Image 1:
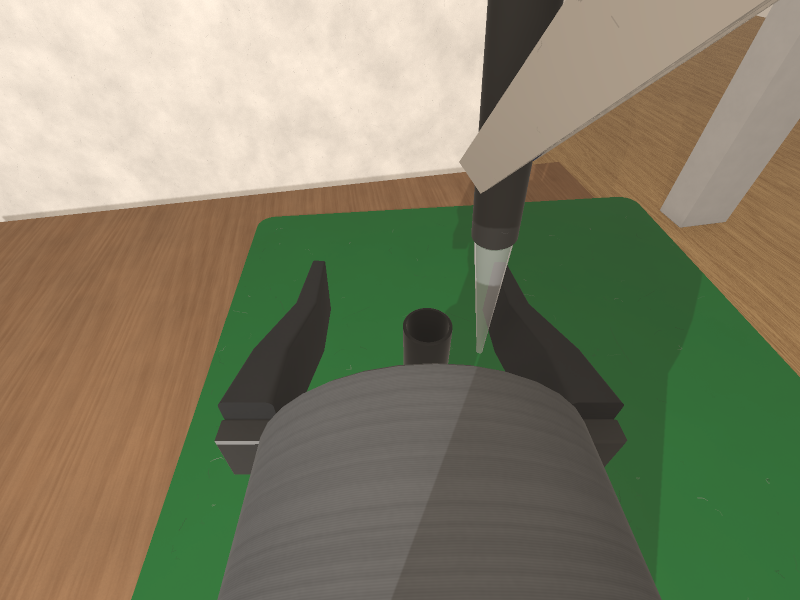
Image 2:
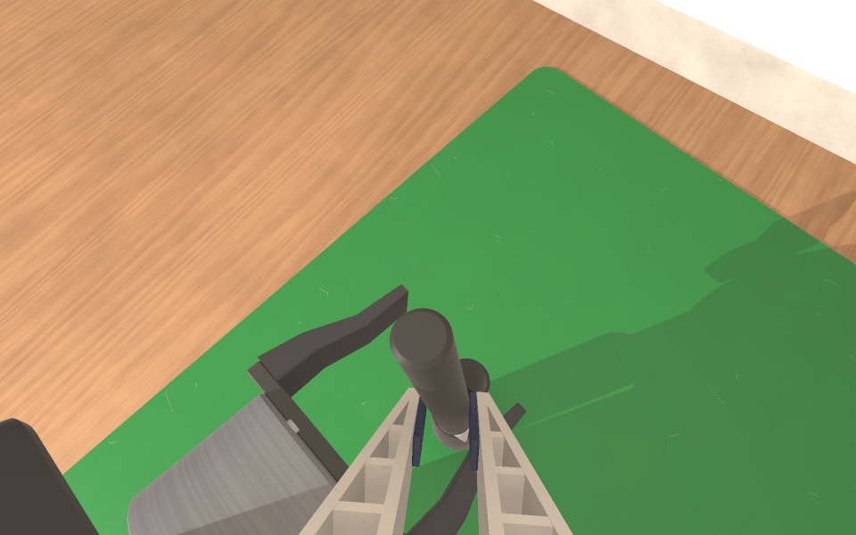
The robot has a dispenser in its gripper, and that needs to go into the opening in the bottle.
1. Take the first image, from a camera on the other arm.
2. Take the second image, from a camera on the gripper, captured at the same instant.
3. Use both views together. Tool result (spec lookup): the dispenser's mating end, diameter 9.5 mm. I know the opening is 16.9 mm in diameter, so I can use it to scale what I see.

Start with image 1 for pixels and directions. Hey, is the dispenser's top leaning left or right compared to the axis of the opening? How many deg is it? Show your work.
Leading end at [479, 351]
50 mm back along its center line: [493, 240]
If it were straight, that would be at [505, 231]
The difference has a component of 11.8 px left
At about 4.15 px/mm, that's 11.8 / 4.15 = 2.8 mm
Its top leans asin(2.8 / 50) = 3° that way, so its leading end points right
=> Left, 3°
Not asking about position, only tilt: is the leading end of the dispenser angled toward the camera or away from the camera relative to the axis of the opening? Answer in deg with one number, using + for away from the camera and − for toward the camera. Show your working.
If it were straight, the dispenser would be seen about 38° from end-on
It's seen about 33° from end-on
Its top leans 38 - 33 = 5° toward the camera, so its leading end points away from the camera
=> 5
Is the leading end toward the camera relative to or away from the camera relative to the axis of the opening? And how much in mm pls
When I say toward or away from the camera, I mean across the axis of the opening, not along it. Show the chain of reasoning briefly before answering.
Image 1: leading end at [479, 351], opening at [427, 325]
Image 2: leading end at [464, 439], opening at [466, 380]
Let g be the gap along the axis, d the offset away from image 1's camera, and s the offset to the right in image 1
s ≈ 19.8 mm
In image 1 it looks -7.9 mm out along the axis: 0.65 g + 0.76 d - 0.08 s = -7.9
In image 2 it looks 3.4 mm across the axis (right is positive): 0.73 d + 0.68 s = 3.4
Solving: g = 6.4 mm, d = -13.8 mm
=> Toward, 13.8 mm
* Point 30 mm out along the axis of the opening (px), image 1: [430, 267]
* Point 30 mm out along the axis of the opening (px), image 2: [469, 362]
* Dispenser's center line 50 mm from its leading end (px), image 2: [455, 417]
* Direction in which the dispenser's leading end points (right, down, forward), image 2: [0.12, 0.42, 0.90]
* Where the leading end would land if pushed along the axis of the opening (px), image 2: [464, 441]
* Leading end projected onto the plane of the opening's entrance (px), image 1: [477, 361]
